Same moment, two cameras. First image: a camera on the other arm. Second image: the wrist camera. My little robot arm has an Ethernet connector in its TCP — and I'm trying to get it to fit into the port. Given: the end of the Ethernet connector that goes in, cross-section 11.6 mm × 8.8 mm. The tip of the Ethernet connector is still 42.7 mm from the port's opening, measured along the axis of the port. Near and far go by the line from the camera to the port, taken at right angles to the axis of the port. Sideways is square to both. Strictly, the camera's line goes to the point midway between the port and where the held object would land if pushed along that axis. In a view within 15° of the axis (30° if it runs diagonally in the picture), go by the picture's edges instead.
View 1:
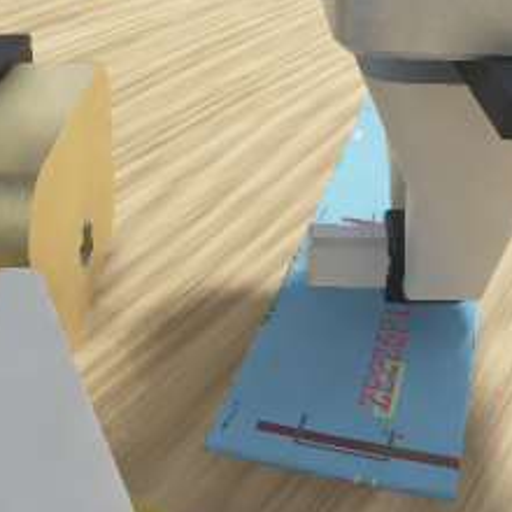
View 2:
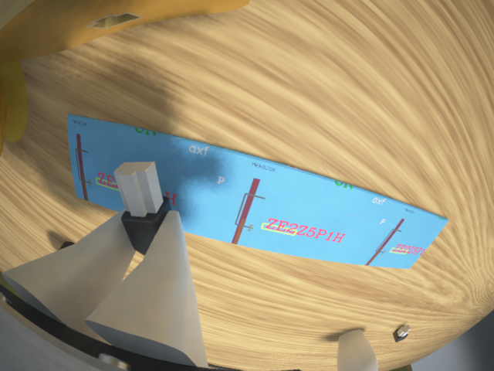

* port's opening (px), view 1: (86, 248)
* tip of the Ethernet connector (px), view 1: (307, 255)
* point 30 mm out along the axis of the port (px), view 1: (241, 253)
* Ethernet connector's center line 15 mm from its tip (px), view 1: (384, 256)
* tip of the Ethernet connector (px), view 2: (133, 166)
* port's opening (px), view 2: (115, 21)
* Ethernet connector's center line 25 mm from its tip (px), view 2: (151, 229)
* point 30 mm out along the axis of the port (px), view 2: (125, 125)
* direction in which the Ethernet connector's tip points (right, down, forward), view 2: [0.00, -0.86, -0.51]
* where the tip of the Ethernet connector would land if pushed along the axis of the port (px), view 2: (115, 21)
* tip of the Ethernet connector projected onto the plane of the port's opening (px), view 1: (86, 248)

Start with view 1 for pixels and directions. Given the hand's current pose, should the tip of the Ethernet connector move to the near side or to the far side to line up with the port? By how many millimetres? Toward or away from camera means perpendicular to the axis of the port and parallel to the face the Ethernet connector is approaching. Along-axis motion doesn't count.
0 mm
